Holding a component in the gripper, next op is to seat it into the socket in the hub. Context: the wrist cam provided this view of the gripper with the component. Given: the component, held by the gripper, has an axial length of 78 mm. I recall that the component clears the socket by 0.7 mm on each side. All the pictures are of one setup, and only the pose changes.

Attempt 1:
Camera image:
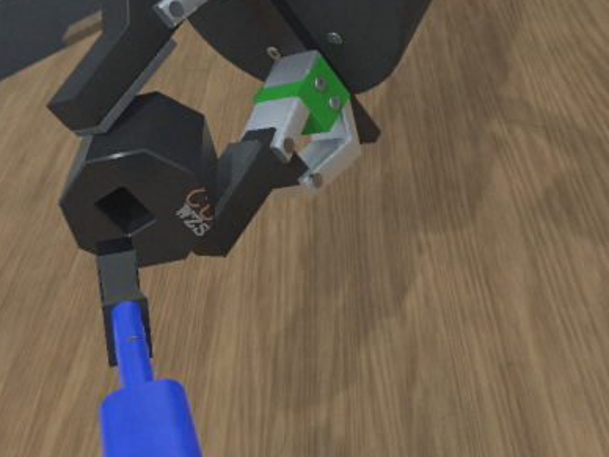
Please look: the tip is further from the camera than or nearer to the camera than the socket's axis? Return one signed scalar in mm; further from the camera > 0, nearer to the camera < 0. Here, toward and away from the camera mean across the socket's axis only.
-1.6
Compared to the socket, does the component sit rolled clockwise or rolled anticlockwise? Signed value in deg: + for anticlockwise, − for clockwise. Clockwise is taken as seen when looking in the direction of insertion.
-35
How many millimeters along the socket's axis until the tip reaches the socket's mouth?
17.5 mm

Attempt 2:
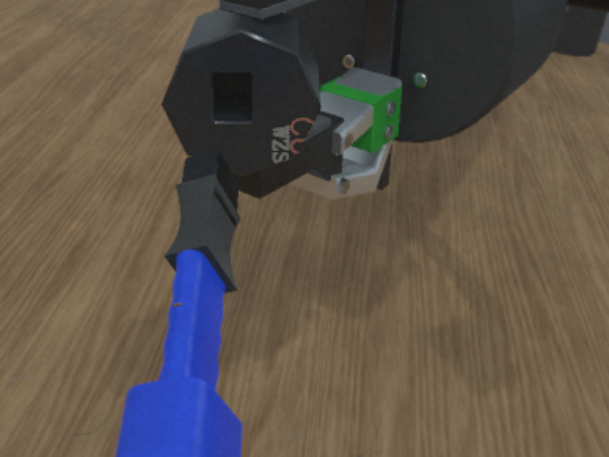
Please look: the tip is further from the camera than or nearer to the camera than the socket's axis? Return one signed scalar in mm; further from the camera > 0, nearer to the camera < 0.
6.5
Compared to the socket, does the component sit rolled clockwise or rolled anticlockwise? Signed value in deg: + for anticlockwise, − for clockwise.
21
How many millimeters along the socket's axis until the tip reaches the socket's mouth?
21.8 mm

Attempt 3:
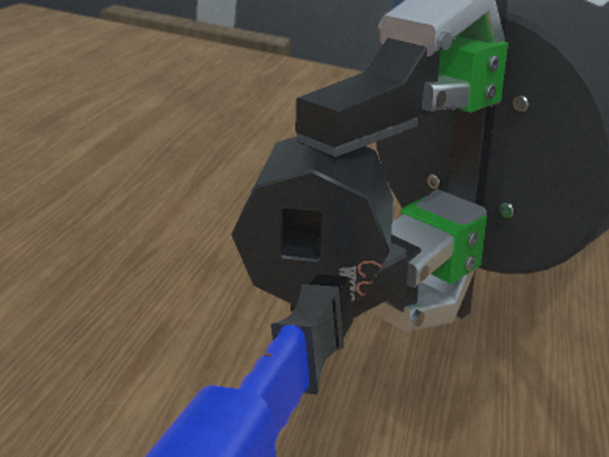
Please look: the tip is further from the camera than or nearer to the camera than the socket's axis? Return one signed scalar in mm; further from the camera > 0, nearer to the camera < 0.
6.5
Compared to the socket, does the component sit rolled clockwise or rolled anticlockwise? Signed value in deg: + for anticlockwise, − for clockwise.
9
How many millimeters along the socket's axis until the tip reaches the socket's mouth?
9.8 mm

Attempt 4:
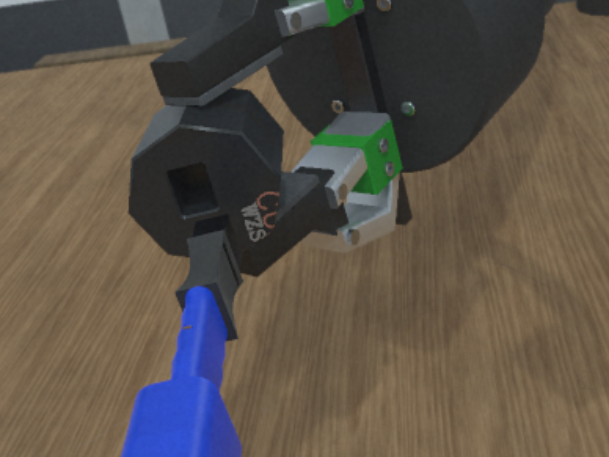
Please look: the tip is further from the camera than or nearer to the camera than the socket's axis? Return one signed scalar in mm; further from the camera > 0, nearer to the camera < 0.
3.2
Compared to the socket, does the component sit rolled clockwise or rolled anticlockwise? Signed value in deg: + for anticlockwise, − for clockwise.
0
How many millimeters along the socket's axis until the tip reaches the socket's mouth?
10.6 mm

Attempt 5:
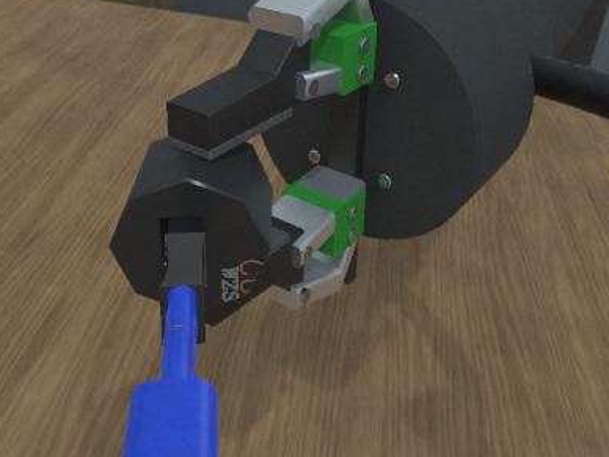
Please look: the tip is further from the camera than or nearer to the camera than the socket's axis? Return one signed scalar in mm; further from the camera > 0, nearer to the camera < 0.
-5.9
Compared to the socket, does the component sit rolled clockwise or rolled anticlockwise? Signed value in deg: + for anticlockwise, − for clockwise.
0
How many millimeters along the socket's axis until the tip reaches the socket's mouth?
5.7 mm

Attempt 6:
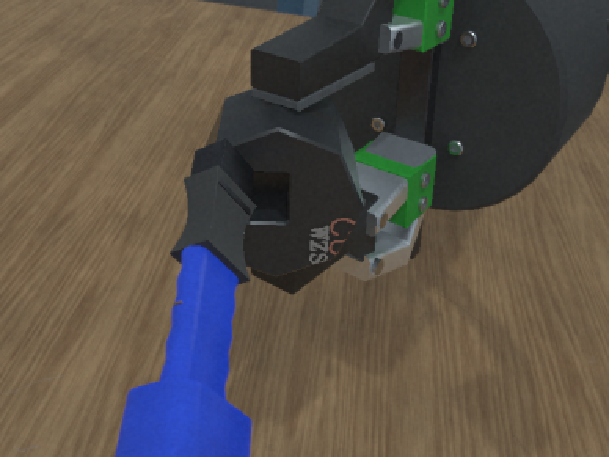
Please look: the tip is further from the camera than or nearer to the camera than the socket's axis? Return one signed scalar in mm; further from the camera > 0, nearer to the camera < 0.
-9.8
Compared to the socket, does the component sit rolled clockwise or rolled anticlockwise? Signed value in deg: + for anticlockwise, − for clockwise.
31
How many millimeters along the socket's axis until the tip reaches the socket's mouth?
3.4 mm

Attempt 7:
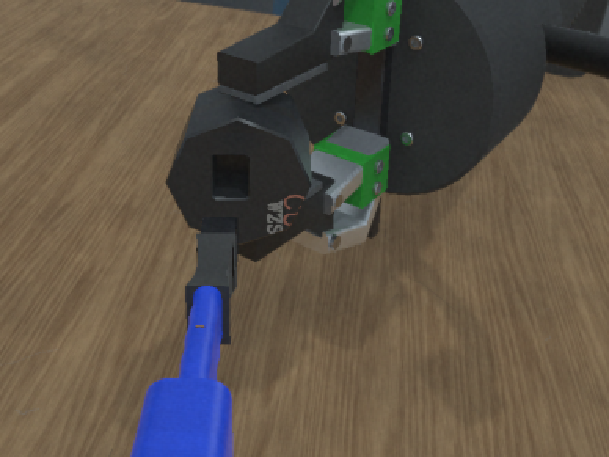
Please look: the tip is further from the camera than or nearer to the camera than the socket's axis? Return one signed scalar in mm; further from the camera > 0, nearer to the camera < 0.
0.0
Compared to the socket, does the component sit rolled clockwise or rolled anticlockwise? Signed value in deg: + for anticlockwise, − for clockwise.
0
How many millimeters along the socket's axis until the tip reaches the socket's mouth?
25.1 mm
